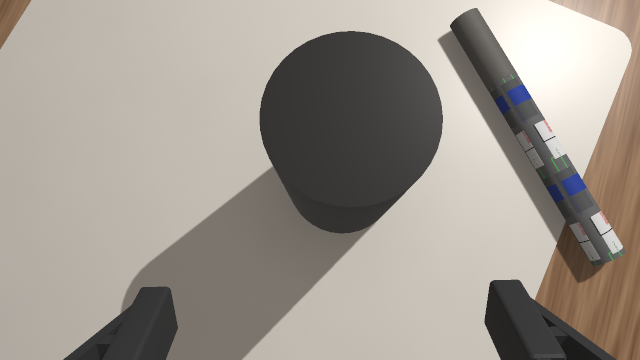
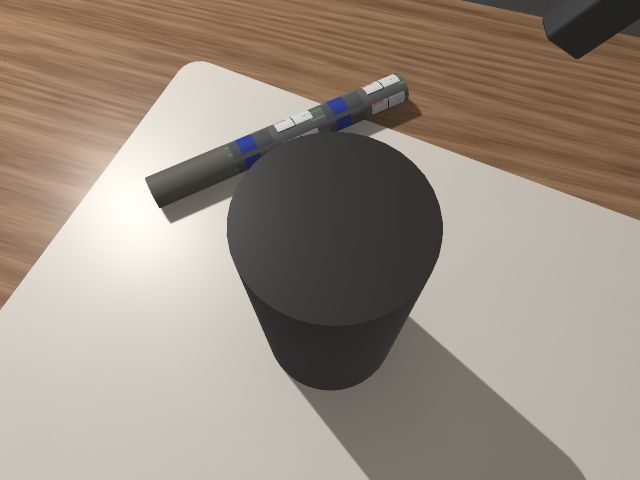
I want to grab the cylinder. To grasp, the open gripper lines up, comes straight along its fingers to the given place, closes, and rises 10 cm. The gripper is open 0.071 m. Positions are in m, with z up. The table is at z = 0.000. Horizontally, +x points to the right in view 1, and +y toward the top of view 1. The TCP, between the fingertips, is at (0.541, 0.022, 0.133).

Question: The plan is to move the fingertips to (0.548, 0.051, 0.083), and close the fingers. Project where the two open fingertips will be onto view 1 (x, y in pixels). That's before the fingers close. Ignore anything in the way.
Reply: (246, 207) and (454, 202)

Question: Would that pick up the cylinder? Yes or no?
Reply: No
